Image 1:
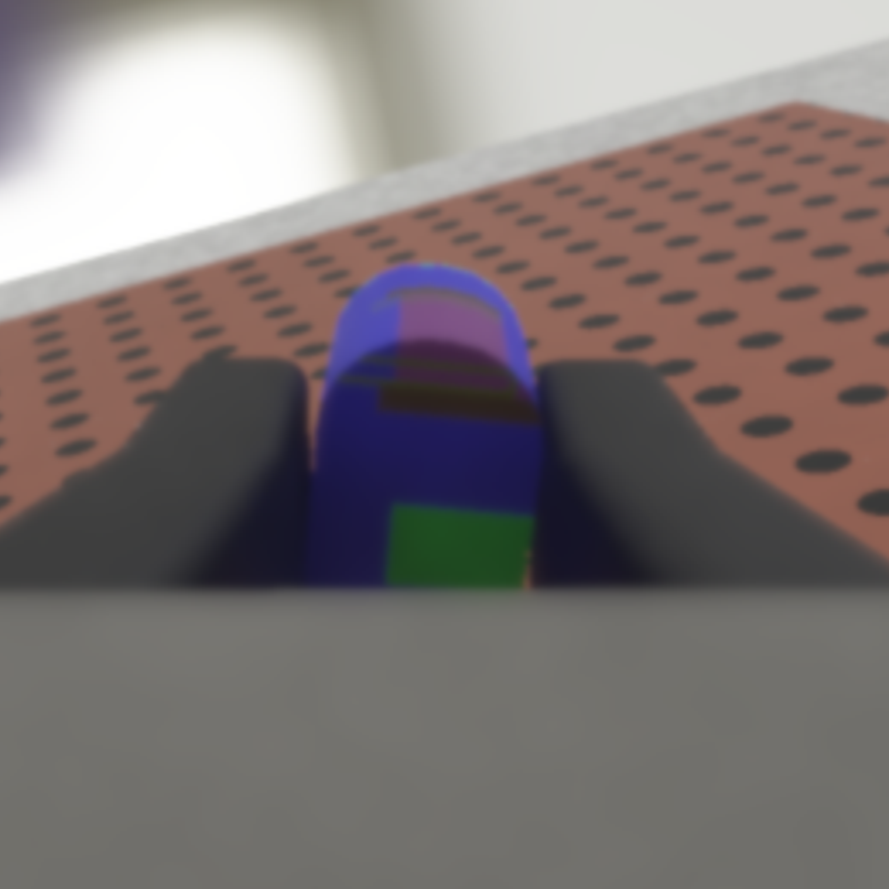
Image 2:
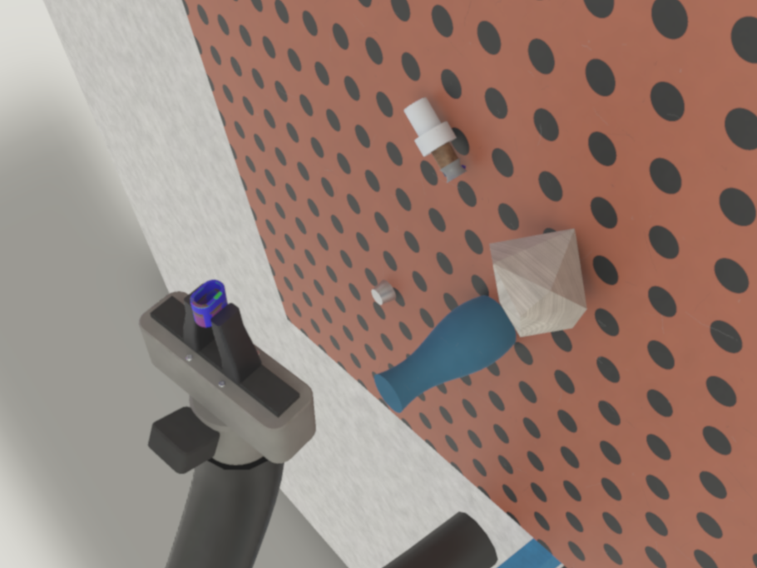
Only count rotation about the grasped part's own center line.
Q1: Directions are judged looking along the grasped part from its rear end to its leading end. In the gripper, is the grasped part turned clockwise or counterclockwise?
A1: Clockwise
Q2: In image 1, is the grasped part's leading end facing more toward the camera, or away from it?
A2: Away
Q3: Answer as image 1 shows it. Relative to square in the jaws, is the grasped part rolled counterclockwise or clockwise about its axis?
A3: Clockwise
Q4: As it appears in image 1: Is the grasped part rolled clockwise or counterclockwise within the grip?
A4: Clockwise
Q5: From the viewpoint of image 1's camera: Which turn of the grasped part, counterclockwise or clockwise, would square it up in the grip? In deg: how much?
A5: 5 degrees counterclockwise
